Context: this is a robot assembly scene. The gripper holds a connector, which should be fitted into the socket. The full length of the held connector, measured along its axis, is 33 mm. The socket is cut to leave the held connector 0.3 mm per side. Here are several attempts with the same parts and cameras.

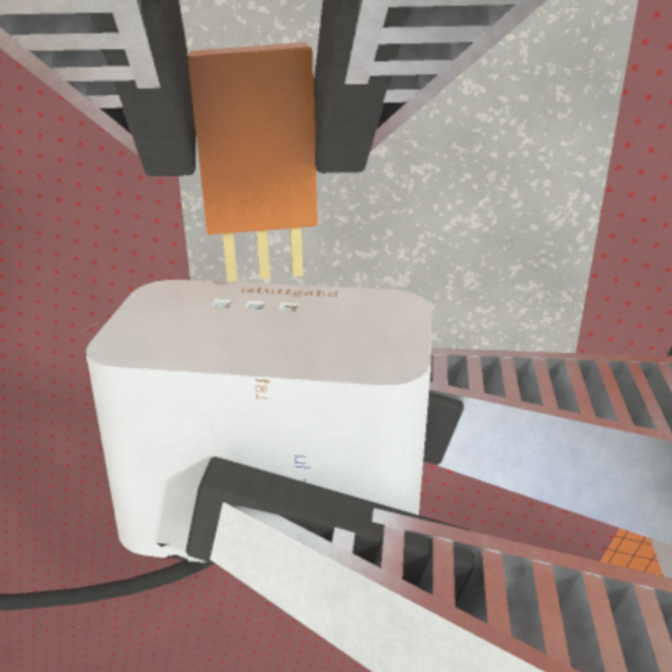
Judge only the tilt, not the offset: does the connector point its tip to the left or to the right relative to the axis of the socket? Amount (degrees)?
Right, 1.5 degrees

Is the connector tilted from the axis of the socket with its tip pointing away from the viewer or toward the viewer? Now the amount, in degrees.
Away, 0.1 degrees

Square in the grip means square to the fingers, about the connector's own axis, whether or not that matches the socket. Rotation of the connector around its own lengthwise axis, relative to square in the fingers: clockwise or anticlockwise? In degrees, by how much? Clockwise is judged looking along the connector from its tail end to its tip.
Anticlockwise, 2.7 degrees

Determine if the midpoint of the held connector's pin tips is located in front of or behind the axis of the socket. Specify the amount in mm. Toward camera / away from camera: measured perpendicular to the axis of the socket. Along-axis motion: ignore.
Behind, 6.3 mm

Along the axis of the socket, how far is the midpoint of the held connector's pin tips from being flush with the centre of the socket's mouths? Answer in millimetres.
1.8 mm

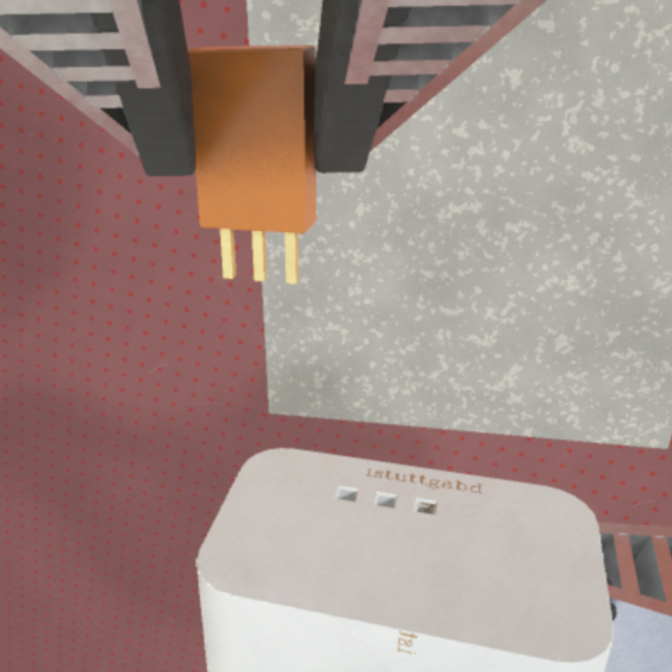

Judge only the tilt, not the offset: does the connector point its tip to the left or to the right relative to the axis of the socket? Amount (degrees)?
Right, 0.6 degrees

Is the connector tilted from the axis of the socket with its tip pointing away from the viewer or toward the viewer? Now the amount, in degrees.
Toward, 2.7 degrees

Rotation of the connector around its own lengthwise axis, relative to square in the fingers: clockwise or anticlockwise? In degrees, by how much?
Clockwise, 19.2 degrees

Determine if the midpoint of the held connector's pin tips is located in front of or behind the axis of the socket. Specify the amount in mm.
Behind, 29.2 mm

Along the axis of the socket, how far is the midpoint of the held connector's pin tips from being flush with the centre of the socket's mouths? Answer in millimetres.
18.5 mm

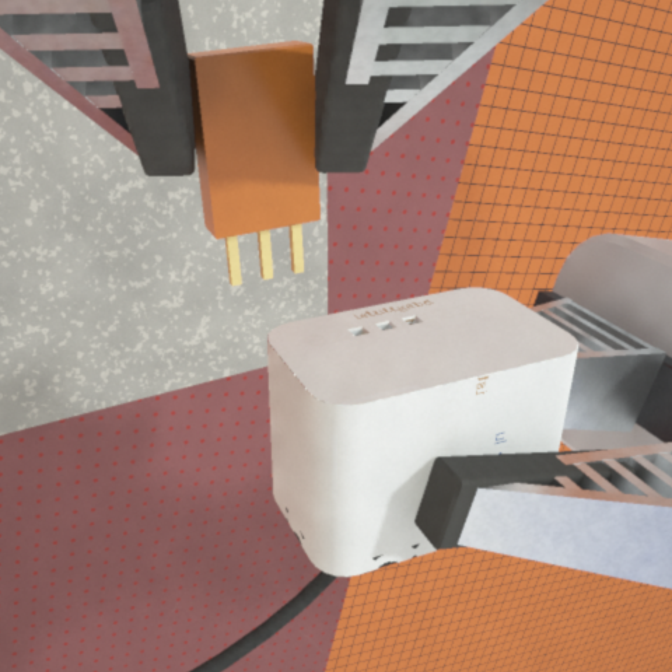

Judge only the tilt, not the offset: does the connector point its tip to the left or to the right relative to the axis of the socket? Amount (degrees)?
Right, 2.4 degrees

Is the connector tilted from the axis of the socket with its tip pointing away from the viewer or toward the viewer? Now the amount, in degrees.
Toward, 0.3 degrees

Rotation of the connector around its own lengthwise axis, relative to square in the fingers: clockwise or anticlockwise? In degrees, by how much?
Anticlockwise, 17.7 degrees

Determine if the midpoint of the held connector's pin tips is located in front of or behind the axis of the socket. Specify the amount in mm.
In front, 7.3 mm

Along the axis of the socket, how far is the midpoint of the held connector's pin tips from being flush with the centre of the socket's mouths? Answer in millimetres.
12.0 mm
